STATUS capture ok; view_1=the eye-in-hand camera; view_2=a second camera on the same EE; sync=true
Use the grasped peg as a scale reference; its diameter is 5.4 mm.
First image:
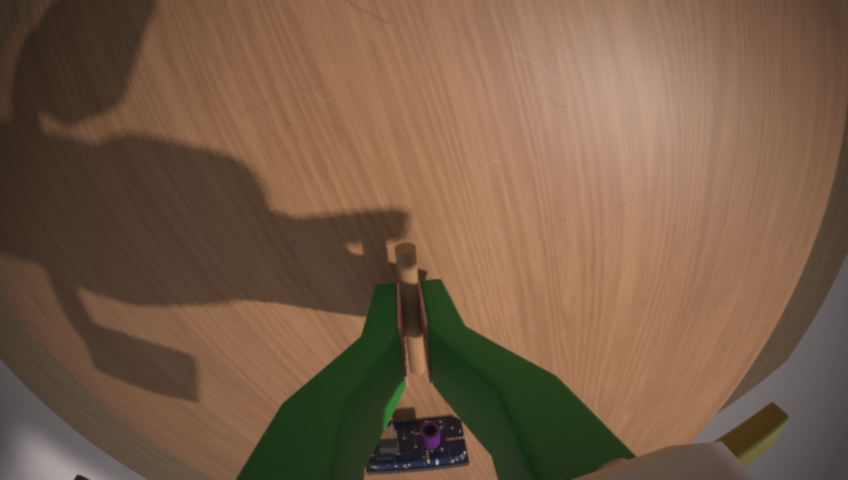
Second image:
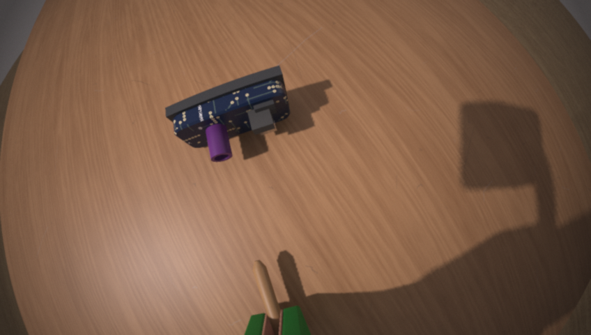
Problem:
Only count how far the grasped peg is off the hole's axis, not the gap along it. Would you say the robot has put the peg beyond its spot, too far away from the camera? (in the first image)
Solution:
Yes
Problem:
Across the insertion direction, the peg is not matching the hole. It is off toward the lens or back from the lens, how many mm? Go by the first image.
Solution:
Back from the lens, 3 mm.
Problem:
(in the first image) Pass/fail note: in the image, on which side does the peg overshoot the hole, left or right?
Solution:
Left
